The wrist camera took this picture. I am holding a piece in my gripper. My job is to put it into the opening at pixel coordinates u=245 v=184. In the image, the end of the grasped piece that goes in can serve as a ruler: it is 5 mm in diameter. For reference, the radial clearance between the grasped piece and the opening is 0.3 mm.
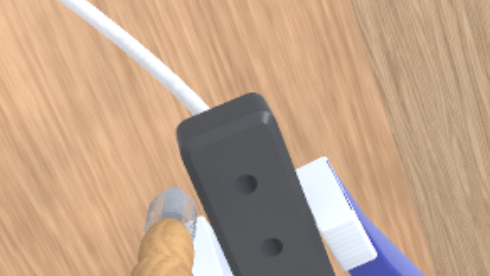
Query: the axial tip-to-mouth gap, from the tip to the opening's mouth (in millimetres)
1 mm
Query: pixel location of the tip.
(174, 195)
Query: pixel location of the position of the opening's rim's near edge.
(243, 174)
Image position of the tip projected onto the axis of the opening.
(246, 186)
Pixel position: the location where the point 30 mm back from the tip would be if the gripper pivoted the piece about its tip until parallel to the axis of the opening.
(186, 255)
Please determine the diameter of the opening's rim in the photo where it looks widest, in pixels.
23 px
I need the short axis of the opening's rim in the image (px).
20 px
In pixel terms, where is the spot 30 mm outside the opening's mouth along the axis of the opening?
(267, 243)
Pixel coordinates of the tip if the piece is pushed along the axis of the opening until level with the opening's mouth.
(174, 194)
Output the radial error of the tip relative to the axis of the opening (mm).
18 mm
